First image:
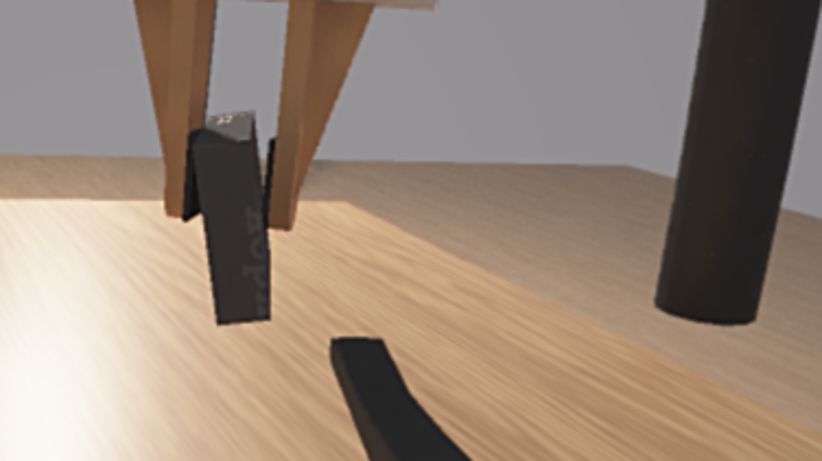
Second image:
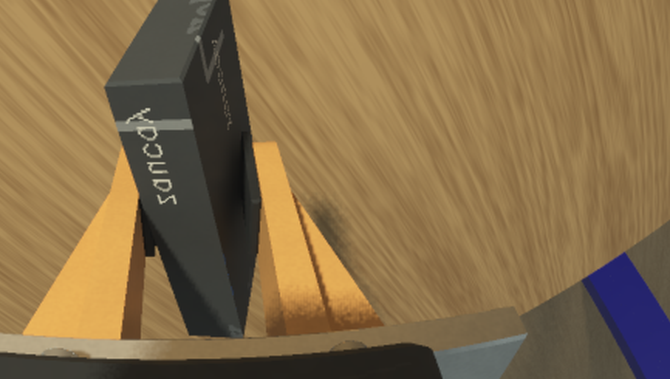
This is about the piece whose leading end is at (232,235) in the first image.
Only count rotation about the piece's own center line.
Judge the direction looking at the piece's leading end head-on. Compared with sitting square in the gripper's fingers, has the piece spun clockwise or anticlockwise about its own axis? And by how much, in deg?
11.9° anticlockwise
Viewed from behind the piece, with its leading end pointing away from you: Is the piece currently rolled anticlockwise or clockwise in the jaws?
clockwise
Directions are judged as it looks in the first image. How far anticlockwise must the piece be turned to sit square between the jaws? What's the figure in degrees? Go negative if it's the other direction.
-11.9
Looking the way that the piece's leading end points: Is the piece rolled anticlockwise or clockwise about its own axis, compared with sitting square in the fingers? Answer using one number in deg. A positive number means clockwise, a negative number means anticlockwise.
11.9
